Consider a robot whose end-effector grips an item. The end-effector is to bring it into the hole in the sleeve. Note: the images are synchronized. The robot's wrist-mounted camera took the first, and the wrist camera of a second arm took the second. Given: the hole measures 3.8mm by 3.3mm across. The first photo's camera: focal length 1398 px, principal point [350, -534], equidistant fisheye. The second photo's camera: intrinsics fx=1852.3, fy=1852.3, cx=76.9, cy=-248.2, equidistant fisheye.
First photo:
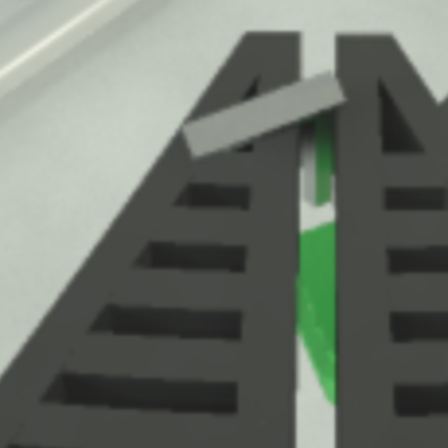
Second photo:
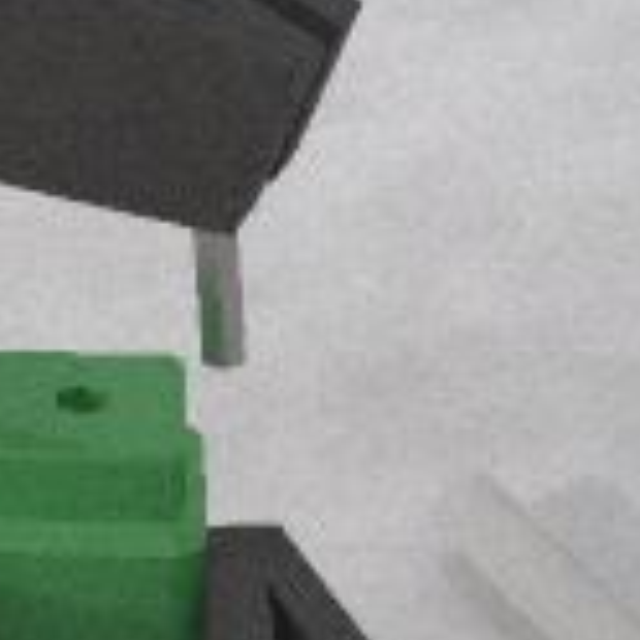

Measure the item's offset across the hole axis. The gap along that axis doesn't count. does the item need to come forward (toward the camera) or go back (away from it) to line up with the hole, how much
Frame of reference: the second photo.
forward, 2.1 mm
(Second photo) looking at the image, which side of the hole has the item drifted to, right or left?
right
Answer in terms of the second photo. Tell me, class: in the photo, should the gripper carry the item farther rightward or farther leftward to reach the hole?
It should carry it farther leftward.
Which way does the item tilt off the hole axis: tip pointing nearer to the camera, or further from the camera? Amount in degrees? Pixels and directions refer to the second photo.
2 deg further
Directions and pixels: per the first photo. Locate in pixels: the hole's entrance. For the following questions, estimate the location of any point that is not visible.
[373, 271]
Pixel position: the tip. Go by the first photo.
[317, 193]
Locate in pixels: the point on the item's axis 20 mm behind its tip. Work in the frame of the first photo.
[317, 135]
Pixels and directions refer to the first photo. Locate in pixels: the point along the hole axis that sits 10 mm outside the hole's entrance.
[370, 241]
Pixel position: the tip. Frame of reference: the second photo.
[224, 359]
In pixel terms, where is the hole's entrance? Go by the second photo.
[81, 399]
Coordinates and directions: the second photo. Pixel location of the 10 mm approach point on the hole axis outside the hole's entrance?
[82, 261]
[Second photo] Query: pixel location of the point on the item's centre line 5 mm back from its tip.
[219, 292]
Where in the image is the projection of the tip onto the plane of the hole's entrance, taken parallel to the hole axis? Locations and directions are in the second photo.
[222, 386]
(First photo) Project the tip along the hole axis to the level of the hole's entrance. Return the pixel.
[318, 199]
